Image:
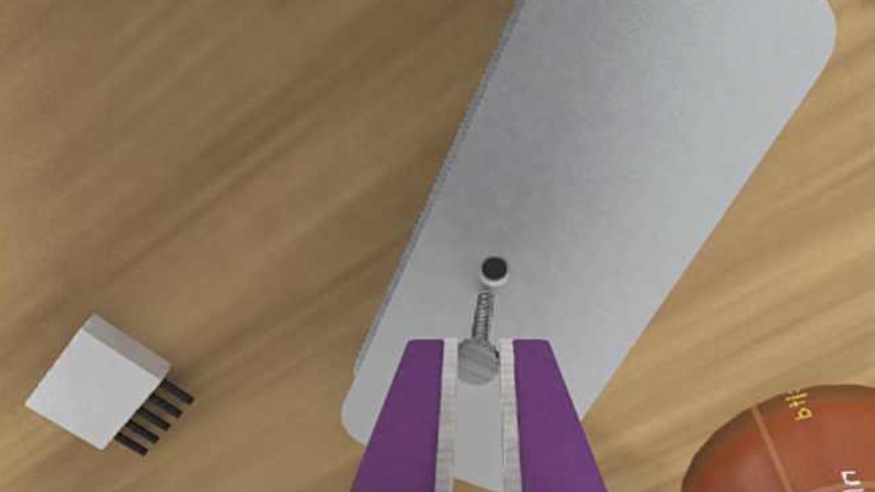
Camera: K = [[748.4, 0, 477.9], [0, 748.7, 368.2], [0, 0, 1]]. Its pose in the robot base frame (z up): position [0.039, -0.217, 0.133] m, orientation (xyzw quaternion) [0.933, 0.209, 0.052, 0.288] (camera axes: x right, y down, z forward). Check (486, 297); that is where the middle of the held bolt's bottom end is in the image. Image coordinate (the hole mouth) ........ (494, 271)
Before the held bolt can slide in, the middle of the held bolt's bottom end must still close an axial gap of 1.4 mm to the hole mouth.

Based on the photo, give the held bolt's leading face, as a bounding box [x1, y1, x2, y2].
[478, 290, 494, 305]

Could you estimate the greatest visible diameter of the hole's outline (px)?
26

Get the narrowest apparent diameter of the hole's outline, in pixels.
23

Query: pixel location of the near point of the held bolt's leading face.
(486, 290)

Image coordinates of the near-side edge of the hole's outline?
(494, 259)

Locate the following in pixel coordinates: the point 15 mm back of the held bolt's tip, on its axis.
(479, 338)

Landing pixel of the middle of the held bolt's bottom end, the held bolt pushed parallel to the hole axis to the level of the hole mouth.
(486, 293)

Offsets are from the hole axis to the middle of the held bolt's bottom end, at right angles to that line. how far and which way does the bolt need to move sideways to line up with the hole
1.3 mm right

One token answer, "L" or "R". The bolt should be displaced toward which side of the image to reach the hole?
R

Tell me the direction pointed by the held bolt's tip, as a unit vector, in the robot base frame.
[0.08, -0.03, -1.00]

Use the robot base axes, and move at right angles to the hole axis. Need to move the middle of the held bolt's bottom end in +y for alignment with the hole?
Yes

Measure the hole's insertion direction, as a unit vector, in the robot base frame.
[0.00, 0.00, -1.00]

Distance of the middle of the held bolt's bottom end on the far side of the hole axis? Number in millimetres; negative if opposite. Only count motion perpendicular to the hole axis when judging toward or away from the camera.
4.4

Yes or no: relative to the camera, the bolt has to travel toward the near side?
Yes

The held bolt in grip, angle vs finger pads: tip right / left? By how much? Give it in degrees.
4.6 deg right

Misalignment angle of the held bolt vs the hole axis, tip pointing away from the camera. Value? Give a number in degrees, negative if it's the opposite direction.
3.6

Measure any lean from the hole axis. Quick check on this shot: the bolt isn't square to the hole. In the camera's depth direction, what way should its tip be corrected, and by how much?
Toward the camera, 3.6°

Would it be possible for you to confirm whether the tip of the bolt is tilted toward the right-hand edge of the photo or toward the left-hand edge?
It is tilted toward the right-hand edge.
